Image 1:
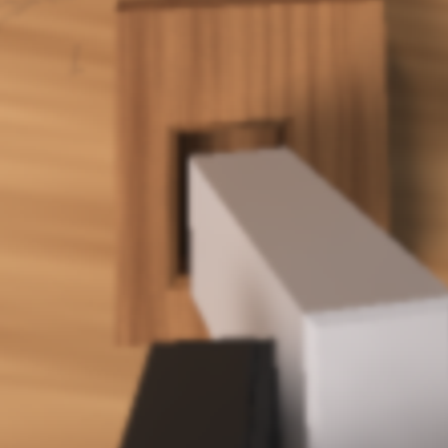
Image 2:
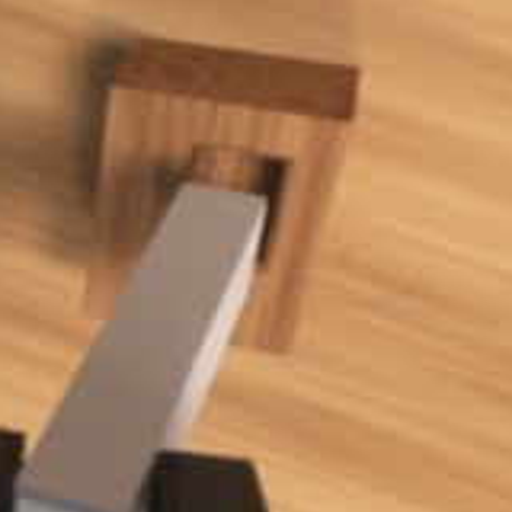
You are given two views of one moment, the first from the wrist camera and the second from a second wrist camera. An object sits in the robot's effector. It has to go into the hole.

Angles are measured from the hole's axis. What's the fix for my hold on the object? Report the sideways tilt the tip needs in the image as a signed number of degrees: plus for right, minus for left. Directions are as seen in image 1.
5°
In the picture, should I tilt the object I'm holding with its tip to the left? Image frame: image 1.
No
